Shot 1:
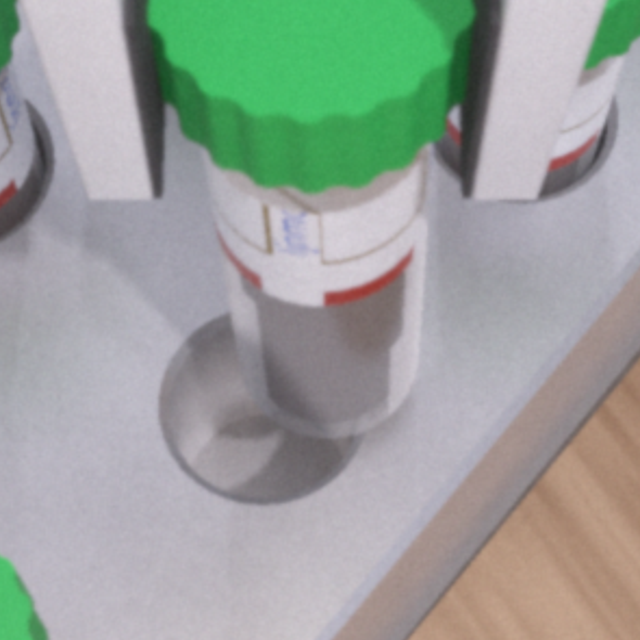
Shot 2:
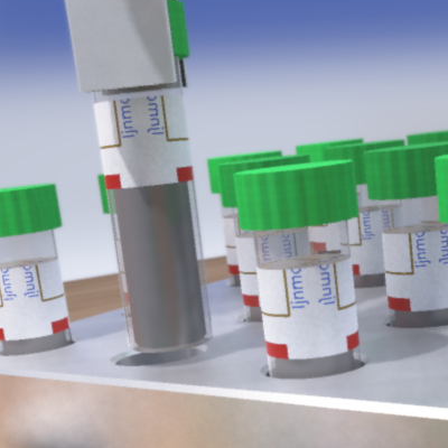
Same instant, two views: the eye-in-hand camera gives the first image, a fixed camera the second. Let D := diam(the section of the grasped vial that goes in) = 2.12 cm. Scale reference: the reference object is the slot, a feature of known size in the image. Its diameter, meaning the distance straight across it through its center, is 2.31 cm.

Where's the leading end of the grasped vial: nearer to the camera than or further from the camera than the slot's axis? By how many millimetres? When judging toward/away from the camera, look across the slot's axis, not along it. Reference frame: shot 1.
further, 4.4 mm
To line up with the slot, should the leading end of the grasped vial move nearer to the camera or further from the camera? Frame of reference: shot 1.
nearer
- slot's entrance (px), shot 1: [263, 403]
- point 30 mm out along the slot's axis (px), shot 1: [256, 305]
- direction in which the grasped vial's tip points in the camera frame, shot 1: [0.03, 0.37, 0.93]
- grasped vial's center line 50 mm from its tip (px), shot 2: [144, 141]
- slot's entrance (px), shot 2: [158, 353]
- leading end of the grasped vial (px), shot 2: [171, 344]
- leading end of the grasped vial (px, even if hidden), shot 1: [328, 357]
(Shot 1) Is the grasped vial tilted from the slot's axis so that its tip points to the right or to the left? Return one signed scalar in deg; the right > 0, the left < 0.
1
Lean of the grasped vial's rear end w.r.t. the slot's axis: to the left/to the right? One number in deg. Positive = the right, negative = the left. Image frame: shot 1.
-1
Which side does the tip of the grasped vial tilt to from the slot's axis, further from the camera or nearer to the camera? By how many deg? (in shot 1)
0°
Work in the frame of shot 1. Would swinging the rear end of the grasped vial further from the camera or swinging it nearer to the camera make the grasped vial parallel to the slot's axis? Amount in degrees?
0°
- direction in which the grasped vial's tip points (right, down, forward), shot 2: [0.10, 0.97, 0.23]
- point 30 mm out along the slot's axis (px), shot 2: [141, 238]
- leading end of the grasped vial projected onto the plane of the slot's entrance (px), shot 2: [173, 358]
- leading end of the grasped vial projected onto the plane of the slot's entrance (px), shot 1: [328, 368]
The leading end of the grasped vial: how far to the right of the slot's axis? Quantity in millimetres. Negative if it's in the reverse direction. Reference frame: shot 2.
3.6
